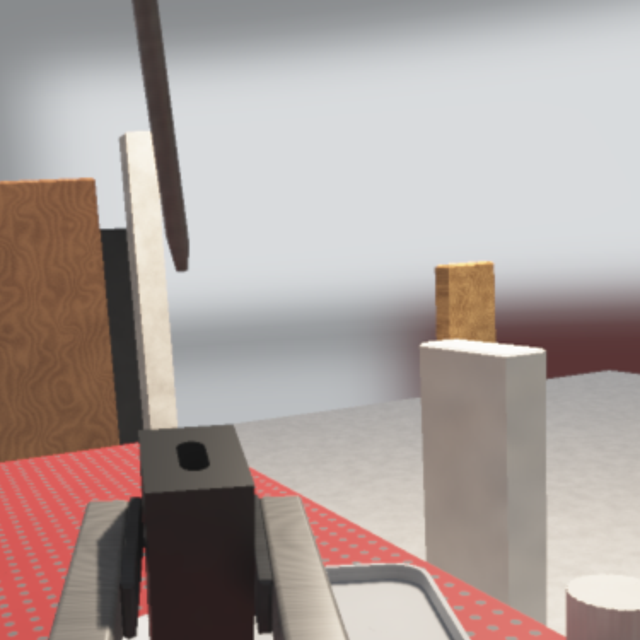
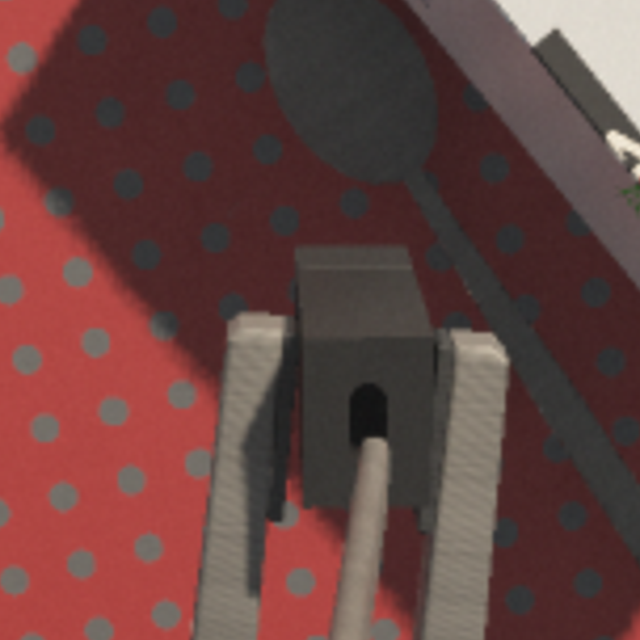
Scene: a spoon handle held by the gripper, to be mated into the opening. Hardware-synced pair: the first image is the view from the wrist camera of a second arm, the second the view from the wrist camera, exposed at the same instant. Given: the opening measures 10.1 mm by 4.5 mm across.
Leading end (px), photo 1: (181, 266)
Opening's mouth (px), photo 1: (192, 455)
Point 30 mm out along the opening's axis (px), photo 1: (187, 258)
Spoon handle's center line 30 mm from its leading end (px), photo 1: (149, 39)
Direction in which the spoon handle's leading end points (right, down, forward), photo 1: [0.12, 0.88, 0.46]
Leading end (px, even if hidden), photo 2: (376, 460)
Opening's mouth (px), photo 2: (368, 424)
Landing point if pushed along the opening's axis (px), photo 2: (363, 389)
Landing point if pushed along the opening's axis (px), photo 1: (186, 443)

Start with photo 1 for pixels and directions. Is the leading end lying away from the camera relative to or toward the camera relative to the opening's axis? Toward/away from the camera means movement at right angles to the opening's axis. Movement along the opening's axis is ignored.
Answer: Away

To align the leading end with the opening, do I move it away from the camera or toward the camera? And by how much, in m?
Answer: Toward, 0.0042 m

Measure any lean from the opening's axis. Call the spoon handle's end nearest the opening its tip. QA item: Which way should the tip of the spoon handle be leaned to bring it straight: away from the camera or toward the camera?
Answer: The tip should be leaned 5° toward the camera.

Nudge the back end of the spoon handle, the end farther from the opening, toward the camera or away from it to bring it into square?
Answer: Away from it

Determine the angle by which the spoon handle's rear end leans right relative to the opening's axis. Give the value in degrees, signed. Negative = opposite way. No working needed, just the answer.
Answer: -6

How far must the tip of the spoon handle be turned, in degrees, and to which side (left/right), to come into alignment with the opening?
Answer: 6 degrees, left

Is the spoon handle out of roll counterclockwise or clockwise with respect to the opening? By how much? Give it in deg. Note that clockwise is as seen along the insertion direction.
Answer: 0°

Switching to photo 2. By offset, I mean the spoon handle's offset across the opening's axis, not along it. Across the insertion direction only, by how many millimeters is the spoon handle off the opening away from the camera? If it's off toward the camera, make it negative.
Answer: -4.3 mm

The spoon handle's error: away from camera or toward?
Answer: Toward the camera.
